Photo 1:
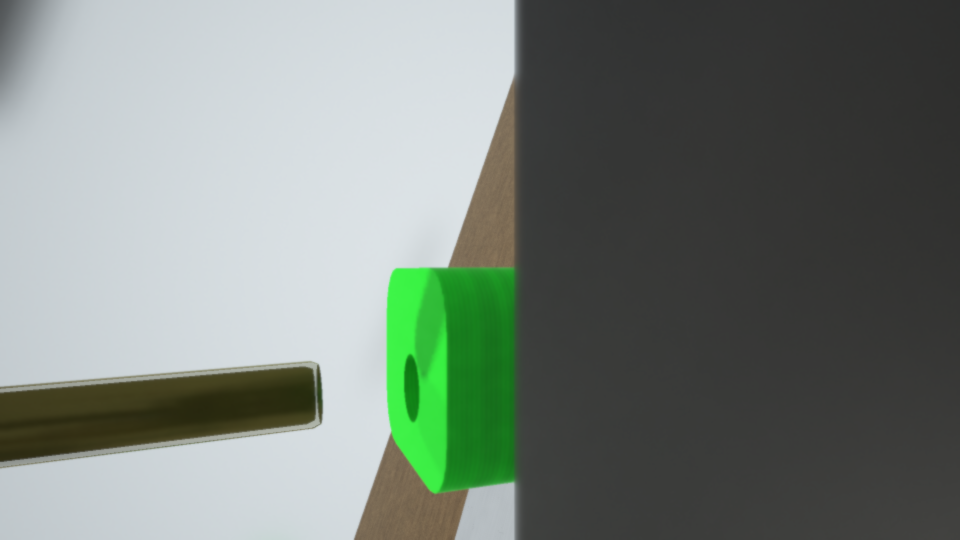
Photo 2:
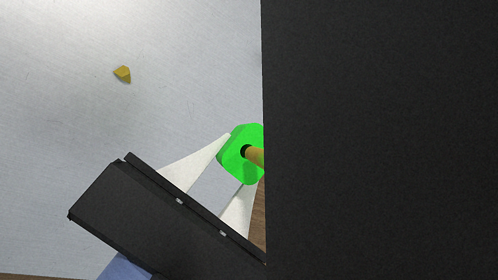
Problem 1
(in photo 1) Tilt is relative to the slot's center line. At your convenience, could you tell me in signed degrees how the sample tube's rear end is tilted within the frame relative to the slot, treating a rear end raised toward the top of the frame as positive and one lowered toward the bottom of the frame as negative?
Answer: -2°
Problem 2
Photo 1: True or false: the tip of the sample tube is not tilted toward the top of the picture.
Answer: False
